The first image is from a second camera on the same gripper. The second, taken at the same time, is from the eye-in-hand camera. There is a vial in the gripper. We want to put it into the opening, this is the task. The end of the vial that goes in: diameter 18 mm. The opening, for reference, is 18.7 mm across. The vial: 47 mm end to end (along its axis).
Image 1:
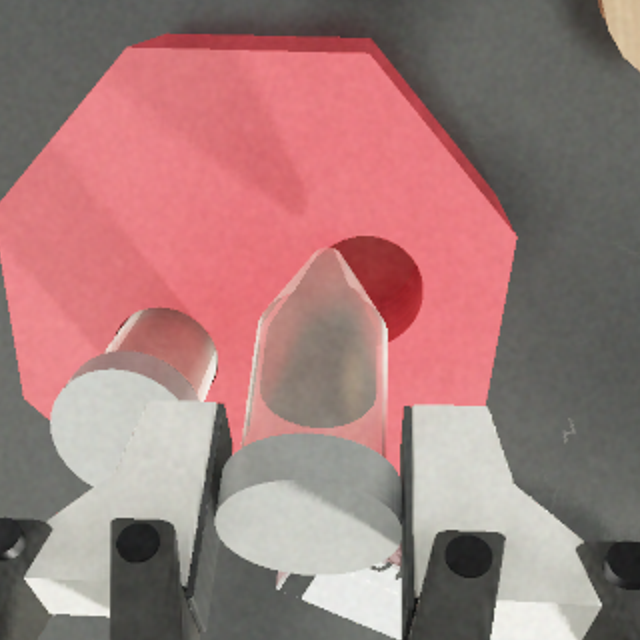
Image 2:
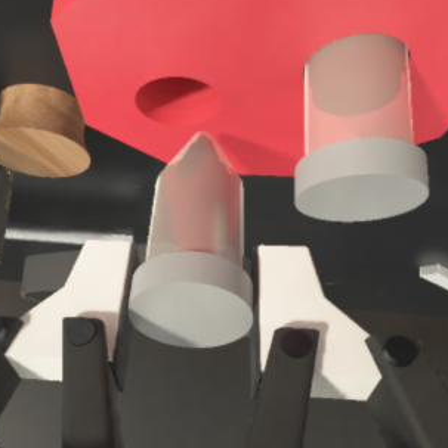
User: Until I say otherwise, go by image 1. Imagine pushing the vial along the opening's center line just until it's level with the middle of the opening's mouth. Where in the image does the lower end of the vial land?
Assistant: (328, 249)
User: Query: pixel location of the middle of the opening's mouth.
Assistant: (363, 293)
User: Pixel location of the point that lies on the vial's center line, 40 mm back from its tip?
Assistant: (311, 479)
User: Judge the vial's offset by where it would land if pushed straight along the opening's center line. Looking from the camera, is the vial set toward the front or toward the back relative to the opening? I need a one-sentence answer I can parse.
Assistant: It is set toward the front.
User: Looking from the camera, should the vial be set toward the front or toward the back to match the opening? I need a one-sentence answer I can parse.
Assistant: It should be set toward the back.
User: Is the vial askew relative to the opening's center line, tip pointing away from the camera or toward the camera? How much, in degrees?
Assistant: Toward, 22°
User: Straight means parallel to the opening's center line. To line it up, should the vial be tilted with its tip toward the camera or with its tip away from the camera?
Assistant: Tilt it 22° with its tip away from the camera.
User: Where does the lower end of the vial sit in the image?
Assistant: (327, 259)
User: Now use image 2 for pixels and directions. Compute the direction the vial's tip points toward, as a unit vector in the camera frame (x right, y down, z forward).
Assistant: [0.10, -0.81, 0.58]
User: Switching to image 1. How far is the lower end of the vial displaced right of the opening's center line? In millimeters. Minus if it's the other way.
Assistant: -6.1
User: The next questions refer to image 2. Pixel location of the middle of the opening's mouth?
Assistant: (177, 103)
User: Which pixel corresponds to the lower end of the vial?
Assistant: (203, 139)
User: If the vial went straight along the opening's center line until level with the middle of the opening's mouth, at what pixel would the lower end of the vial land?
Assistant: (203, 120)
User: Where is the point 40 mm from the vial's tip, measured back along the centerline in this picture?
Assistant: (192, 283)
